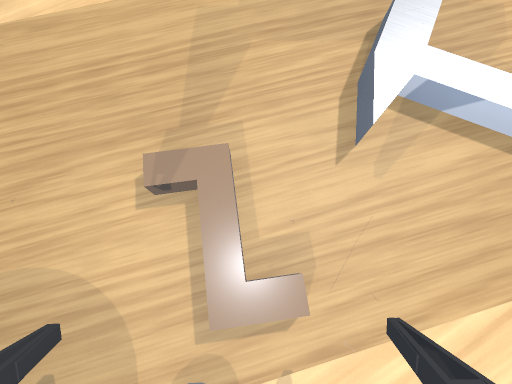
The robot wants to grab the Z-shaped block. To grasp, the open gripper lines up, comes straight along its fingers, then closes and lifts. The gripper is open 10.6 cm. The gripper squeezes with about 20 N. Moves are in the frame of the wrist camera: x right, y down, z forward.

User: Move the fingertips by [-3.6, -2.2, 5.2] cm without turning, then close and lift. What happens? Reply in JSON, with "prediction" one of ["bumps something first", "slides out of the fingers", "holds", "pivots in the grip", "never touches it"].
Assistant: {"prediction": "holds"}

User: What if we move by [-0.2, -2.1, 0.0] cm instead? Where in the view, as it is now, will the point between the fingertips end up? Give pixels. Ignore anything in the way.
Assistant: [219, 263]

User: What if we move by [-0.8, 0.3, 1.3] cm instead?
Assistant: [208, 318]
